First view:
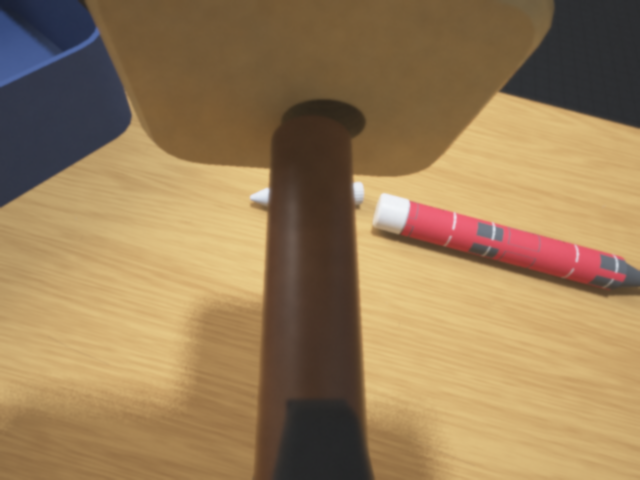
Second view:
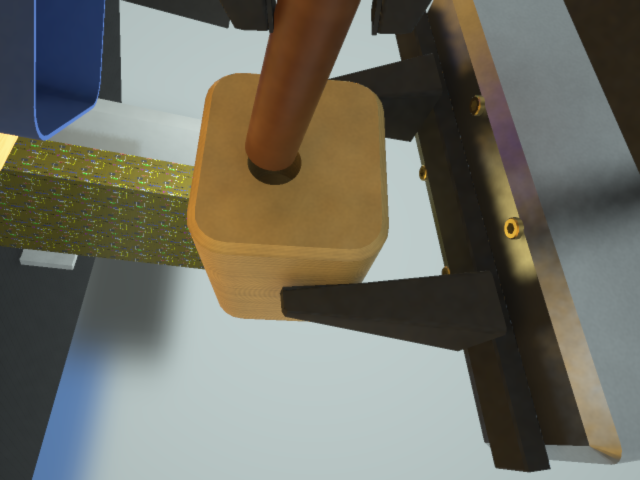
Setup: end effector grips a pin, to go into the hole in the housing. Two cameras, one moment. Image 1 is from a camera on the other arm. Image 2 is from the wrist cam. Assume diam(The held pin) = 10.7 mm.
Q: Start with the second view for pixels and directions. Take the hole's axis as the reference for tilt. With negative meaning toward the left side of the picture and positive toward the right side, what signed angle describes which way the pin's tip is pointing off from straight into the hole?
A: -11°

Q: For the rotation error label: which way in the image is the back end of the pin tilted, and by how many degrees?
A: Right, 11°

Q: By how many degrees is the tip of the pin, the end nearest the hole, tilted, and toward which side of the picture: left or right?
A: 11° to the left

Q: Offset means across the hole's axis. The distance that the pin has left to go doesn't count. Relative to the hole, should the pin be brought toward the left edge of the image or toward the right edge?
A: It should be brought toward the right edge.

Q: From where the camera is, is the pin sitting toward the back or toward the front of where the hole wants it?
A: back

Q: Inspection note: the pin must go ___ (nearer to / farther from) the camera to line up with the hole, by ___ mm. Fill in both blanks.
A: Nearer to, 1.5 mm

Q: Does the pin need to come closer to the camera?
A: Yes.
